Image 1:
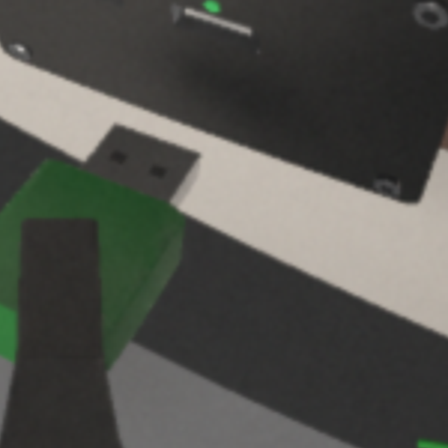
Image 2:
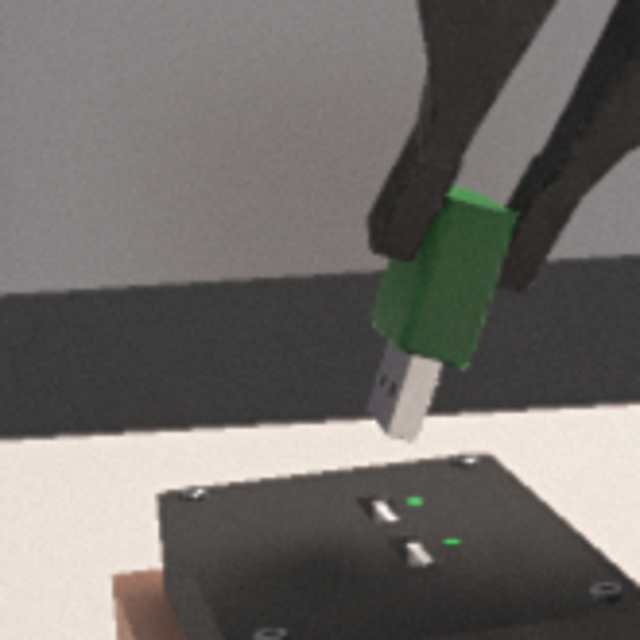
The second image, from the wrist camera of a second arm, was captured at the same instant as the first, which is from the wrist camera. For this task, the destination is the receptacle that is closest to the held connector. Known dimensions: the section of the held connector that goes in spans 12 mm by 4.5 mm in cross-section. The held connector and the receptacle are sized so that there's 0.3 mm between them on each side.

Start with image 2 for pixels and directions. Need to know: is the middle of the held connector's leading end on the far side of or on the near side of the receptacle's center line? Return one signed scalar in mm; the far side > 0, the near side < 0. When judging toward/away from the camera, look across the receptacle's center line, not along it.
-0.6
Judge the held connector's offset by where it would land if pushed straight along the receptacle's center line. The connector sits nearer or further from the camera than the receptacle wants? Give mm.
Nearer, 0.6 mm.
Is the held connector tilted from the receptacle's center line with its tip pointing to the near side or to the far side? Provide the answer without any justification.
near side
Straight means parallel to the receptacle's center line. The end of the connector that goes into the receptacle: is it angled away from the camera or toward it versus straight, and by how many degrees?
Toward the camera, 3°
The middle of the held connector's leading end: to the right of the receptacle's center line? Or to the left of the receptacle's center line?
left
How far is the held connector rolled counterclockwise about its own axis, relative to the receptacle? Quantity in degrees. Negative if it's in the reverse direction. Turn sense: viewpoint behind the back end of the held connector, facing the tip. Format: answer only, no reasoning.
0
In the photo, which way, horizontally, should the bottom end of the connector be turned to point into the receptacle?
Right
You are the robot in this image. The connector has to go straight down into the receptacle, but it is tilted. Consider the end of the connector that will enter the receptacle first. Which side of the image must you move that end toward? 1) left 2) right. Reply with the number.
2
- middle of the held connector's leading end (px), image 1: [156, 149]
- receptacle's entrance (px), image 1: [215, 28]
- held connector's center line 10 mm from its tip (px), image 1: [120, 199]
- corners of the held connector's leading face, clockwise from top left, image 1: [115, 120], [202, 151], [198, 177], [113, 146]
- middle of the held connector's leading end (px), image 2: [390, 427]
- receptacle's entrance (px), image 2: [414, 549]
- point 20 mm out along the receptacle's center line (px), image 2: [407, 412]
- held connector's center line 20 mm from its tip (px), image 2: [435, 289]
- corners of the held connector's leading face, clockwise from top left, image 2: [365, 411], [395, 418], [416, 443], [385, 435]
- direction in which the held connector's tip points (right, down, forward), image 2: [-0.28, 0.93, 0.23]
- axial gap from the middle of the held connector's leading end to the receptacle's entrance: 18.2 mm
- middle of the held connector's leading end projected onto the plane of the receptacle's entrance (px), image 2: [397, 552]
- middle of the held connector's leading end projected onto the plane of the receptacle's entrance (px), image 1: [216, 39]
